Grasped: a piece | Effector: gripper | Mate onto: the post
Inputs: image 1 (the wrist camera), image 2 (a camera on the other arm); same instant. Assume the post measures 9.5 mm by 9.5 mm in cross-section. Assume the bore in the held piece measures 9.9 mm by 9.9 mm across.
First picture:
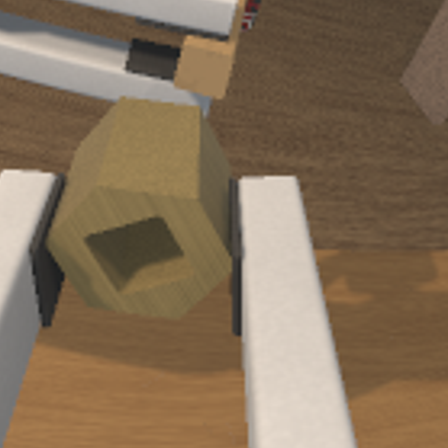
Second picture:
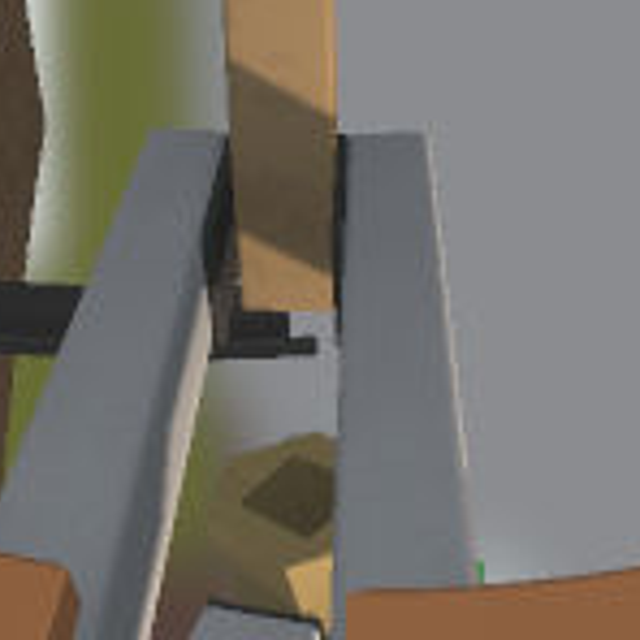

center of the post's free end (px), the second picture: (293, 285)
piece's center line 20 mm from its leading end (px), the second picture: (327, 581)
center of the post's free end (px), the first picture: (203, 72)
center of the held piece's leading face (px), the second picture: (301, 495)
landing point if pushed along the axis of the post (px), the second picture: (287, 302)
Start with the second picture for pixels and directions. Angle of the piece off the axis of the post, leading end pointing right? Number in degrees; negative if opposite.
-6
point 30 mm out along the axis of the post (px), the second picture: (306, 482)
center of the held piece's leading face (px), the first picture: (154, 157)
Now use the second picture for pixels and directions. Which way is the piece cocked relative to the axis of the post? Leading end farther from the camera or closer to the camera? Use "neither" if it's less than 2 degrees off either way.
closer
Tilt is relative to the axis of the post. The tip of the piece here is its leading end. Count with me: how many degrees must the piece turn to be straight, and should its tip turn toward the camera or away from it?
5 degrees, away from the camera.
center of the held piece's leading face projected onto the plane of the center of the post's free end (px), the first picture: (185, 69)
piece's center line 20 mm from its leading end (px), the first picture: (142, 235)
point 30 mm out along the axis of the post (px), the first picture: (175, 164)
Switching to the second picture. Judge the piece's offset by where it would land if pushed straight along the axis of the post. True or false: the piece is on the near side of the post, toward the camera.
True
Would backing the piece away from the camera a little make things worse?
No
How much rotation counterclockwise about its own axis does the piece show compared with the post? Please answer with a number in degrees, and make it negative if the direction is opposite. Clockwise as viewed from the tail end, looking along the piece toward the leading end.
36
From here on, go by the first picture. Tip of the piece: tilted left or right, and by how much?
Left by 6°
